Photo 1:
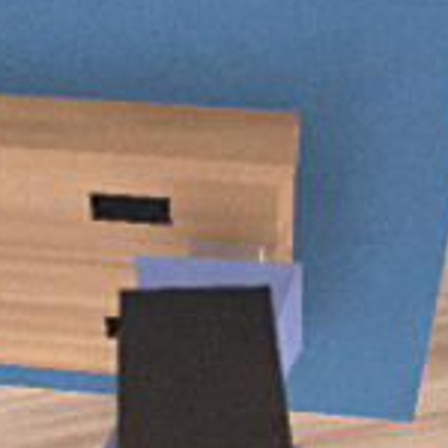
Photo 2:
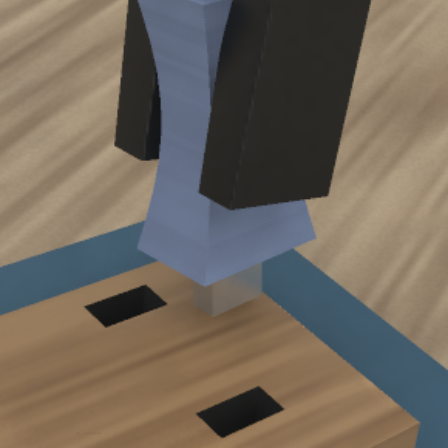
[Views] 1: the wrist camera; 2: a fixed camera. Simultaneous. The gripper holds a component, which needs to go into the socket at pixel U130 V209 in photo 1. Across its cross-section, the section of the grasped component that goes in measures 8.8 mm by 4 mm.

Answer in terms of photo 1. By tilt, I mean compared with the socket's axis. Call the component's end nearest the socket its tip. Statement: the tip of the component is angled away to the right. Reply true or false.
true

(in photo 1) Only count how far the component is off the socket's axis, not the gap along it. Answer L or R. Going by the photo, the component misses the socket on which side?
R

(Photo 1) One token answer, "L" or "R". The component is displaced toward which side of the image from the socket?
R

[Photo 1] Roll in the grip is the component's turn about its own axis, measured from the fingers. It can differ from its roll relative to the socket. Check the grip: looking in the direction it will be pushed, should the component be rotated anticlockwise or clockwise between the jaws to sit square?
It should be rotated clockwise between the jaws.

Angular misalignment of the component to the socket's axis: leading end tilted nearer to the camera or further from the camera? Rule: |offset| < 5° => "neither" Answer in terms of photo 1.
Further

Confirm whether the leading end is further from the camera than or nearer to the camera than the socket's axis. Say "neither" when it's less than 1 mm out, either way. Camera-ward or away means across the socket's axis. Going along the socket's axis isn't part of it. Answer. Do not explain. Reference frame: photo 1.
Further

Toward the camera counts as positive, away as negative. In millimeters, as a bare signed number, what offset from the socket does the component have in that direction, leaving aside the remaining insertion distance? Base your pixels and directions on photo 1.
-4.9
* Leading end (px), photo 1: (227, 254)
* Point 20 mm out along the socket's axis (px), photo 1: (104, 340)
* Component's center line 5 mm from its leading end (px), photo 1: (222, 281)
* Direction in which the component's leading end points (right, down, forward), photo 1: [0.17, -0.66, 0.73]
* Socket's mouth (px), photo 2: (126, 305)
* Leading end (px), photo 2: (227, 301)
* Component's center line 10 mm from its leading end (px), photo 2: (227, 235)
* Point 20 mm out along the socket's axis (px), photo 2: (139, 178)
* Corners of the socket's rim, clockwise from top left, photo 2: (83, 306), (145, 284), (168, 304), (105, 327)
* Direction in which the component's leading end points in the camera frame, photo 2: [-0.03, 0.93, 0.35]
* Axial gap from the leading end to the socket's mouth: 0.5 mm
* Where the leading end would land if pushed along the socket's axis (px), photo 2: (227, 304)
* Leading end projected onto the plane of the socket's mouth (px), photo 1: (228, 251)

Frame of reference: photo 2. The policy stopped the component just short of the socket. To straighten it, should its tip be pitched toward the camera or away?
Its tip should be pitched away from the camera.

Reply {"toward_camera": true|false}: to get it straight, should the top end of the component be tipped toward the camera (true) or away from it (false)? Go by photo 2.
{"toward_camera": true}
